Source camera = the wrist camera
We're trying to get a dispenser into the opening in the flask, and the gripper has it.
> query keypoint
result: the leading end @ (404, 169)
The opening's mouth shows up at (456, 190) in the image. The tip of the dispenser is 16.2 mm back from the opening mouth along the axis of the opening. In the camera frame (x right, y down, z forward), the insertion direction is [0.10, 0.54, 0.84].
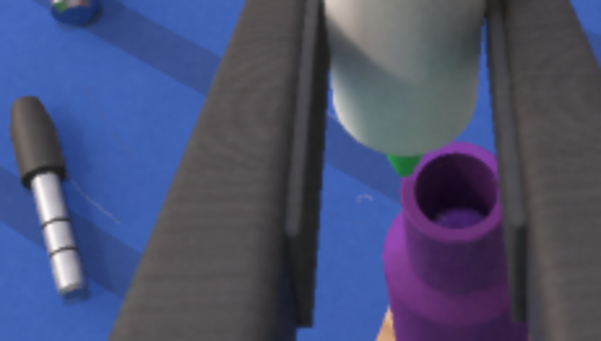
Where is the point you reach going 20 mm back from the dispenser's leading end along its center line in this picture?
(404, 89)

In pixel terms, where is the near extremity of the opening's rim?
(459, 229)

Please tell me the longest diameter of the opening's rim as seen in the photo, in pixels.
84 px

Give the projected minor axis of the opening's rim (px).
76 px

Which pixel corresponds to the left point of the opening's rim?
(414, 192)

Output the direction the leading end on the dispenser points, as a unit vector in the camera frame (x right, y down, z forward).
[0.05, 0.56, 0.83]

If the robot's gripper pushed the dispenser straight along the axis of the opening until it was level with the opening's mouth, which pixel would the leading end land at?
(410, 221)

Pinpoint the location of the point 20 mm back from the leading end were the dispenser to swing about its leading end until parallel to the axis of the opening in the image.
(396, 93)

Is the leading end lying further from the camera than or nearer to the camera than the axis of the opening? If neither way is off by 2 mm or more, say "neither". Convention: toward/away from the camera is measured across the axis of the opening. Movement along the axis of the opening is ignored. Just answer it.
nearer

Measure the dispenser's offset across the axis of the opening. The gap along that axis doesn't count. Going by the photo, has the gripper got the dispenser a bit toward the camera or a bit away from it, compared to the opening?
A bit toward the camera, 4.3 mm.

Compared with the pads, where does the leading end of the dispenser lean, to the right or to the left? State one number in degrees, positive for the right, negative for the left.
-3

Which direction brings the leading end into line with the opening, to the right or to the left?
right

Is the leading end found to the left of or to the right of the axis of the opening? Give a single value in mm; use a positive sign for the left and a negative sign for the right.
6.7

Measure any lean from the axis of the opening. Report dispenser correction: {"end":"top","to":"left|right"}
{"end":"top","to":"left"}

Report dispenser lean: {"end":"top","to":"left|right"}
{"end":"top","to":"right"}

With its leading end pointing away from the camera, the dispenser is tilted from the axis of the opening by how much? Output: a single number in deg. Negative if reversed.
-1
